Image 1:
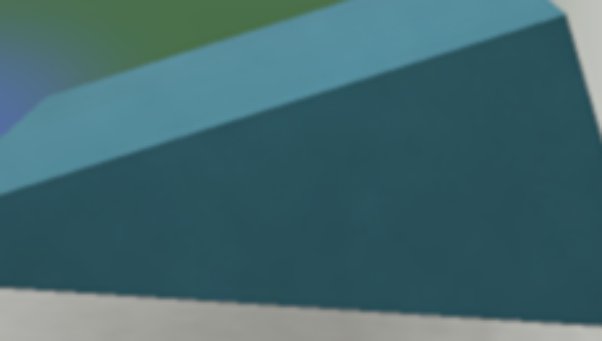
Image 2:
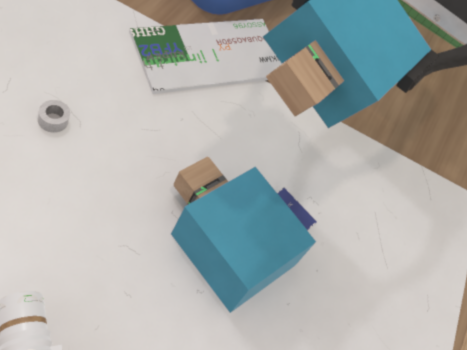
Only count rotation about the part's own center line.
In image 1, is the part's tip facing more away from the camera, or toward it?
away
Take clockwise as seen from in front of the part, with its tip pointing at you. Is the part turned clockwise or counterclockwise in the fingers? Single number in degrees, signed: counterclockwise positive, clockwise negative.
-22.2
